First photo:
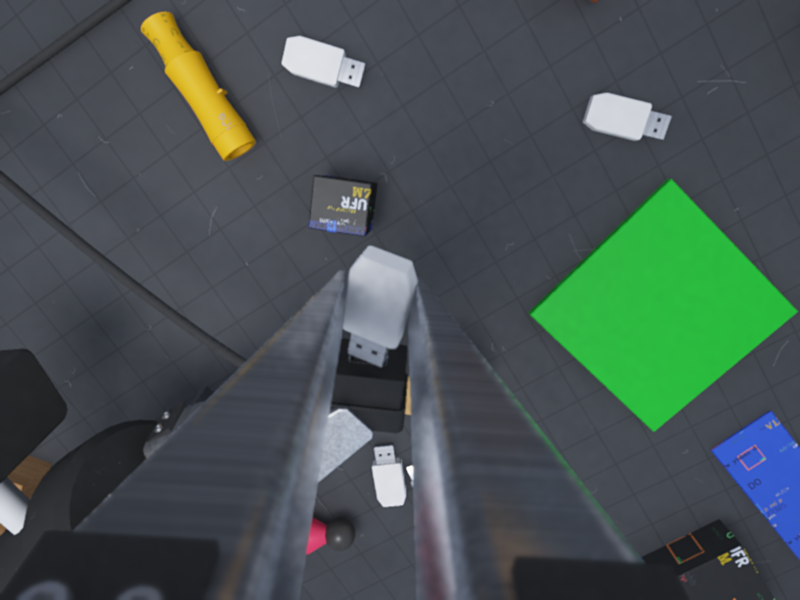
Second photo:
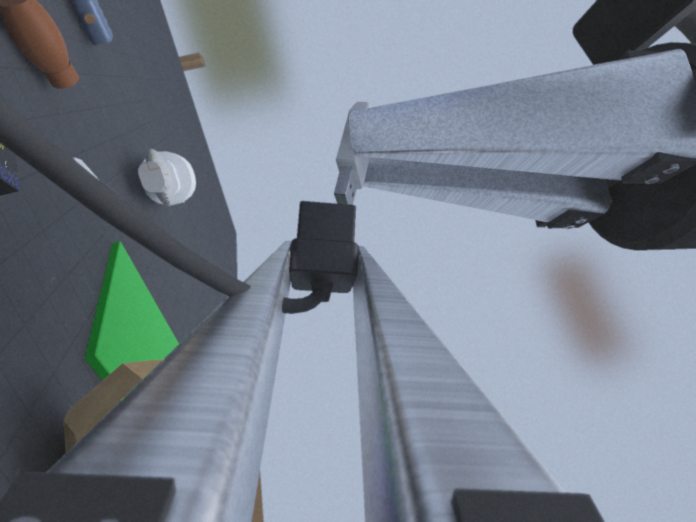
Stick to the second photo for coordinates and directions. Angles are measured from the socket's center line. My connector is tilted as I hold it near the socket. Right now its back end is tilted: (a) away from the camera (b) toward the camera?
a
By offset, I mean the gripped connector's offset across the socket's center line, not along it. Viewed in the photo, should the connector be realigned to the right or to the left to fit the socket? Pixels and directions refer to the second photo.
Left
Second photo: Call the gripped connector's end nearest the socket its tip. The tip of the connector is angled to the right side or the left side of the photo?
It is angled to the left side.
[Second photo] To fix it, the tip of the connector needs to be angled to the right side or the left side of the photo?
It needs to be angled to the right side.
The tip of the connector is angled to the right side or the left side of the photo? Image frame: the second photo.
It is angled to the left side.
